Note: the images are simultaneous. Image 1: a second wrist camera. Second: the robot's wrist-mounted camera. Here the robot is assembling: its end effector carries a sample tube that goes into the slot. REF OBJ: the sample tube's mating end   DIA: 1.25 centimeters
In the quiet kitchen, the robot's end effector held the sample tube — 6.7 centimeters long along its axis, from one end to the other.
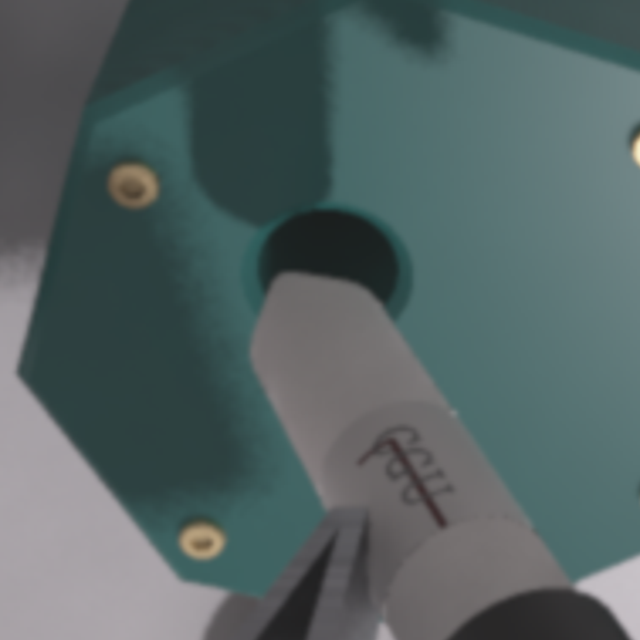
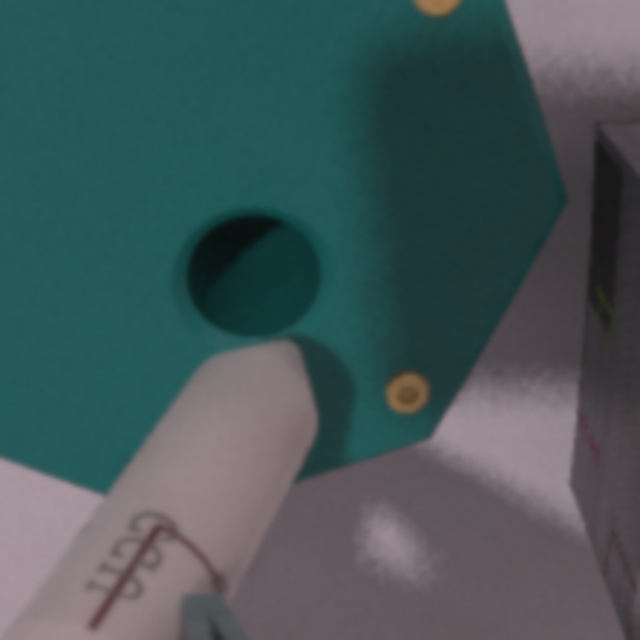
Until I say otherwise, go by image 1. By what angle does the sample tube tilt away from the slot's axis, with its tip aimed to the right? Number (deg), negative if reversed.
-18
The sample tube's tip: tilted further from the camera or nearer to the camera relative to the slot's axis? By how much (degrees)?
further, 5 degrees
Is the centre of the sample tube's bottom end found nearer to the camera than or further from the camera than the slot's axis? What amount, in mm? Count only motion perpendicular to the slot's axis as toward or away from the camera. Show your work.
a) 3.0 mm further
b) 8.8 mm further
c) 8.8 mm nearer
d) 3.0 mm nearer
Image 1: tip at x=287, y=286, slot at x=327, y=277
Image 2: tip at x=285, y=354, slot at x=254, y=283
Let g be the gap along the axis, d the offset away from image 1's camera, and s the offset to the right in image 1
s ≈ -3.7 mm
In image 1 it looks 1.3 mm out along the axis: 0.5 g + 0.87 d + 0.02 s = 1.3
In image 2 it looks 7.1 mm out along the axis: 0.44 g - 0.86 d - 0.26 s = 7.1
Solving: g = 8.0 mm, d = -3.0 mm
Answer: d
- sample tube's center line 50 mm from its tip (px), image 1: x=471, y=594
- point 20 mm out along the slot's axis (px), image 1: x=317, y=386
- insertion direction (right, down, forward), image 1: [-0.12, -0.49, 0.87]
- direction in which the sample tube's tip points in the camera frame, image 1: [-0.44, -0.43, 0.79]
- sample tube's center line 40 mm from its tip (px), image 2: x=129, y=606
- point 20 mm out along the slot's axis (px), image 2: x=259, y=382
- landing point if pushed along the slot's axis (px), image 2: x=281, y=316
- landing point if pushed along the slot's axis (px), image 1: x=292, y=246
